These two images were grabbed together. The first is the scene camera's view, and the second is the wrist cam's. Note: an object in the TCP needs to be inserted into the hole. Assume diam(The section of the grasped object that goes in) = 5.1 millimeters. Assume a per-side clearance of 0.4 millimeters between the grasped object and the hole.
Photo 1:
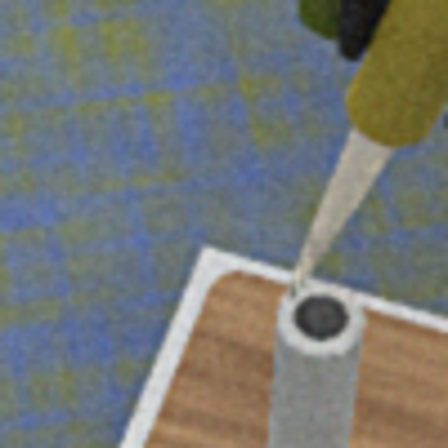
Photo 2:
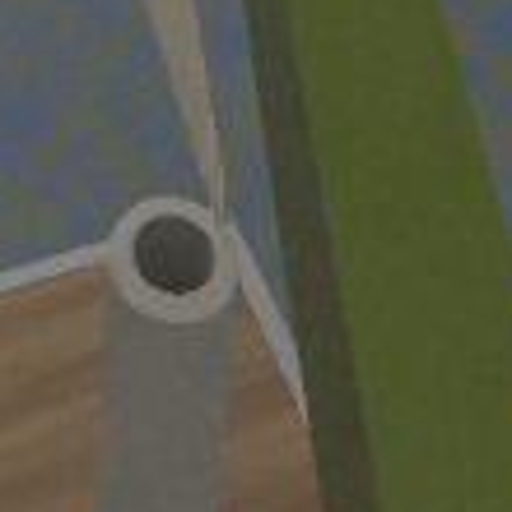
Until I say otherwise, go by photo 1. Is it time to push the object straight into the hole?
Not yet. Swing the object's tail end 10° left and 7° away from the camera, pivoting on its leading end. Shift the object 3.6 mm right and 1.0 mm toward the camera. Then guide it straight in.
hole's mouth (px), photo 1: [321, 317]
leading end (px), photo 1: [289, 296]
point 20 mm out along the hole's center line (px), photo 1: [331, 217]
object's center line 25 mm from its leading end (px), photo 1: [342, 198]
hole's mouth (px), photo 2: [173, 253]
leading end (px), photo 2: [223, 221]
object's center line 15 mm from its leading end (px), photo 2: [189, 82]
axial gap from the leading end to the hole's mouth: 2.1 mm
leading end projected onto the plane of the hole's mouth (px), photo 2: [222, 240]
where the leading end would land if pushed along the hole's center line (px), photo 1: [288, 306]
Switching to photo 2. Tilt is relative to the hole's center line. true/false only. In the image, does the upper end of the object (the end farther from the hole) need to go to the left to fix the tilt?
false
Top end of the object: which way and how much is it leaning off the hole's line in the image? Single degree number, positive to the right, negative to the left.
-12°
